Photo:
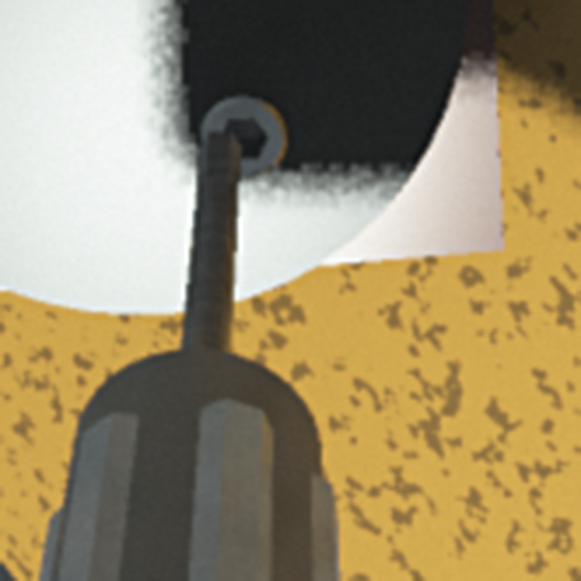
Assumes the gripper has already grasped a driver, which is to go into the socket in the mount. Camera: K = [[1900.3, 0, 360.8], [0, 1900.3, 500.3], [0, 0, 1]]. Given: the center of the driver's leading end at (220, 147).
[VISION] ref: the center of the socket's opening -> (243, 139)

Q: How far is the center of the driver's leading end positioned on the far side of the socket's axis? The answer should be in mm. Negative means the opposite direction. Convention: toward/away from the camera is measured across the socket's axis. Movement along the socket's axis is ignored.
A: -1.8
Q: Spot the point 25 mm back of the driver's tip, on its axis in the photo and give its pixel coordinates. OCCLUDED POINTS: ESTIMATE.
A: (210, 288)
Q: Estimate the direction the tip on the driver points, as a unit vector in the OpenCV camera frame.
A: [-0.03, -0.57, 0.82]
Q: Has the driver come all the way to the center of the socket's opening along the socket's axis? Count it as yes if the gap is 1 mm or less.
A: No
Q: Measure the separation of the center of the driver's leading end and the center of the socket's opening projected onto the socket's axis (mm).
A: 6.2
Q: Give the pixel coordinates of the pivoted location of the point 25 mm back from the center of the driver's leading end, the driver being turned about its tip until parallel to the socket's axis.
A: (205, 288)
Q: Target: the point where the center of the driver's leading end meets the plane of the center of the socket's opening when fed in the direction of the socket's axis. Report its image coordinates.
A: (224, 118)
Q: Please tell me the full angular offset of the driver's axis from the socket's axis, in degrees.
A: 1
